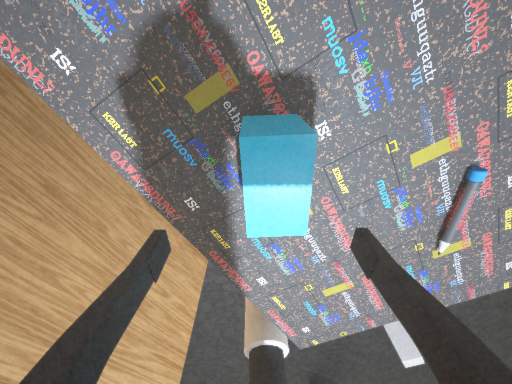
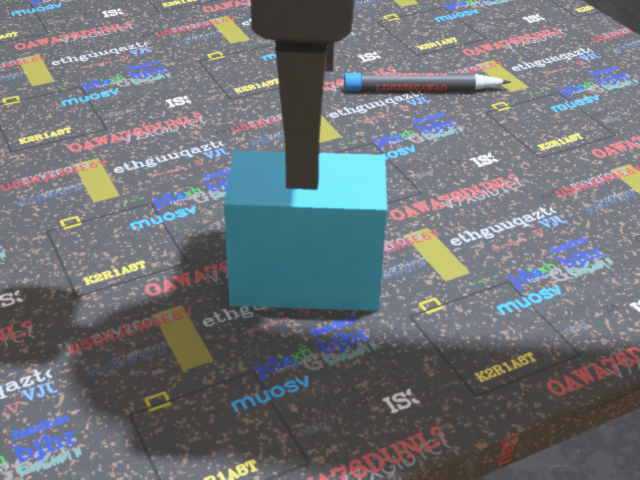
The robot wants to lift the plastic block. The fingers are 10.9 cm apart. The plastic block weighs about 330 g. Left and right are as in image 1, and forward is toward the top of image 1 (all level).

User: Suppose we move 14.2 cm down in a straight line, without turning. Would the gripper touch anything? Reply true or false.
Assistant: true
